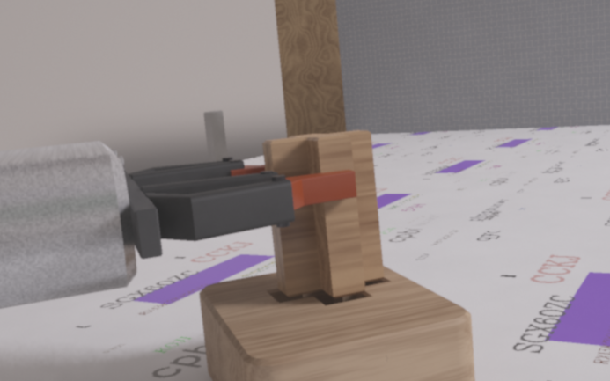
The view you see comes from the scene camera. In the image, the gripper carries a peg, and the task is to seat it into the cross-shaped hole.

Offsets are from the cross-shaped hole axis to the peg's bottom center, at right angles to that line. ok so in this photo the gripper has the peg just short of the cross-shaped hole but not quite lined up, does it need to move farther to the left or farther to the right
farther to the left
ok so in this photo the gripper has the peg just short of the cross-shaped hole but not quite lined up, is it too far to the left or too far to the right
too far to the right
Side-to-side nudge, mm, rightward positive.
-1.2 mm
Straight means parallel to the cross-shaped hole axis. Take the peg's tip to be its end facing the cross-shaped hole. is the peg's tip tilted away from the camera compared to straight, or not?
no
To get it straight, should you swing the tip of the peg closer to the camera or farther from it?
farther
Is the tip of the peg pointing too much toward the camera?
Yes
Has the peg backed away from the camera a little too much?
No
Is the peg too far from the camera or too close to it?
Too close to the camera, by 2.3 mm.
